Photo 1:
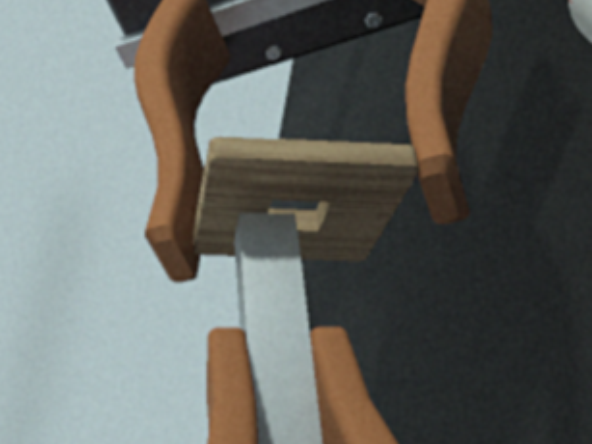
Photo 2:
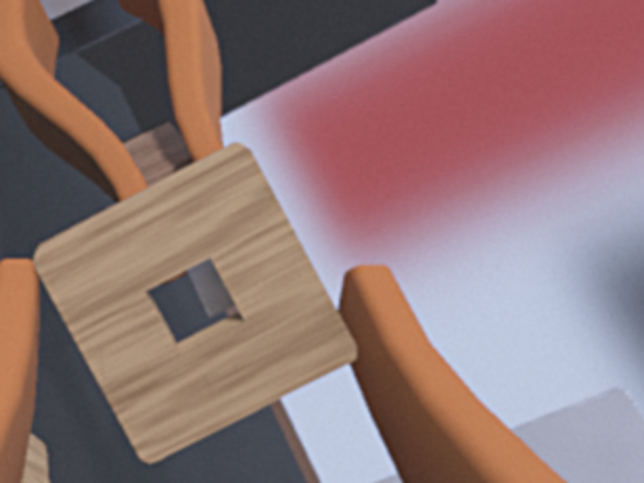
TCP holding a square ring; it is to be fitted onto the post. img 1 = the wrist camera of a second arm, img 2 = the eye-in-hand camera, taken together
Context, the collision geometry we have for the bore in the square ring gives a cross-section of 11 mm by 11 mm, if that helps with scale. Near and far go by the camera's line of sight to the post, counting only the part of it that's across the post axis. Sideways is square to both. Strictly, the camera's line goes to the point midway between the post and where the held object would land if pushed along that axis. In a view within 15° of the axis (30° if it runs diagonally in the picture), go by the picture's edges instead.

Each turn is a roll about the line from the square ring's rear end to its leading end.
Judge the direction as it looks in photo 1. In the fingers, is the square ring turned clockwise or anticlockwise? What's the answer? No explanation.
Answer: clockwise
